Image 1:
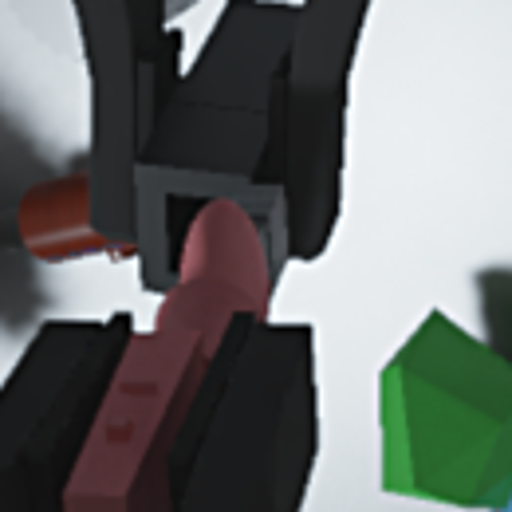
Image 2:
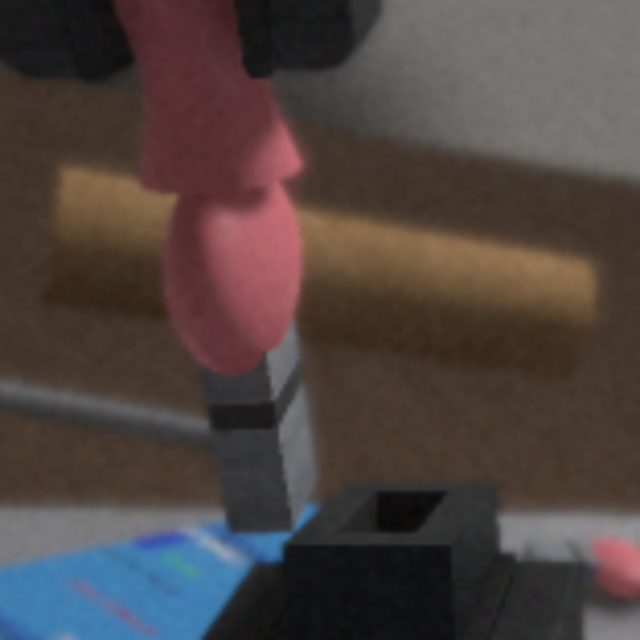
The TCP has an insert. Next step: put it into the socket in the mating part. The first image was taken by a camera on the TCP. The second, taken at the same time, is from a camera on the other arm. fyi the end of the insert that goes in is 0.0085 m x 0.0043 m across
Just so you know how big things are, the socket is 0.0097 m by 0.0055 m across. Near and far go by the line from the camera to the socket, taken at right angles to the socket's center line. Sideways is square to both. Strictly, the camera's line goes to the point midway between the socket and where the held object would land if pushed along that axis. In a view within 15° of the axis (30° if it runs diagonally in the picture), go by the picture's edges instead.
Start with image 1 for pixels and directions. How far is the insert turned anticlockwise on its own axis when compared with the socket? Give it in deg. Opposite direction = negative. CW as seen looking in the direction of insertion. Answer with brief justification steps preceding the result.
Across its leading end, its midline runs from (244, 222) to (285, 222)
Matched to the socket, that would run from (244, 220) to (286, 224)
So it's rolled about 6° anticlockwise
Answer: 6
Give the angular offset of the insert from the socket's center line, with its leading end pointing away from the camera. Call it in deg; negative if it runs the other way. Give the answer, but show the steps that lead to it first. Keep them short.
If it were straight, the insert would be seen about 35° from end-on
It's seen about 27° from end-on
Its back end leans 35 - 27 = 8° nearer to the camera, so its leading end points further from the camera
Answer: 8
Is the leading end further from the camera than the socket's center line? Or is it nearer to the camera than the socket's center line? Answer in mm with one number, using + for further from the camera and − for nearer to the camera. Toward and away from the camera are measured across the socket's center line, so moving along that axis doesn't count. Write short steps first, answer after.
Image 1: leading end at (265, 222), socket at (193, 236)
Image 2: leading end at (274, 508), socket at (395, 510)
Let g be the gap along the axis, d the offset away from image 1's camera, and s the offset to the right in image 1
s ≈ 5.9 mm
In image 1 it looks -4.0 mm out along the axis: 0.6 g + 0.8 d - 0.02 s = -4.0
In image 2 it looks 0.9 mm out along the axis: 0.96 g + 0.23 d + 0.16 s = 0.9
Solving: g = 1.4 mm, d = -5.9 mm
Answer: -5.9
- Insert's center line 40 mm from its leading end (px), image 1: (163, 438)
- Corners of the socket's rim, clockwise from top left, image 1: (165, 192), (220, 199), (221, 278), (167, 272)
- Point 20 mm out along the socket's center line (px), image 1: (138, 357)
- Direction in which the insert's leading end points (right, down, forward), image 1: [-0.01, -0.37, 0.93]
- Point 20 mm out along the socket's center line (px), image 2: (378, 234)
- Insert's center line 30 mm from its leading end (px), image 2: (206, 78)
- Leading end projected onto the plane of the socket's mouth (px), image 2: (276, 525)
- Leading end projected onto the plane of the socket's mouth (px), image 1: (267, 215)
